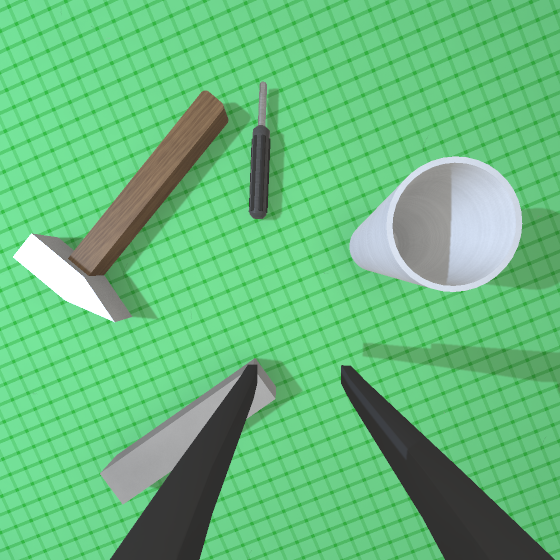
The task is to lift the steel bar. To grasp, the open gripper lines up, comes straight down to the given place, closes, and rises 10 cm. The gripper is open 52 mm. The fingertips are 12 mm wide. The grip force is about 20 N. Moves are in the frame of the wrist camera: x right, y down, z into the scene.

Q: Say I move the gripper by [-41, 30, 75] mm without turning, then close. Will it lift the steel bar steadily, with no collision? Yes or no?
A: No

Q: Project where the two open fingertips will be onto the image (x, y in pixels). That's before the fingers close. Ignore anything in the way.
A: [220, 377] and [277, 377]
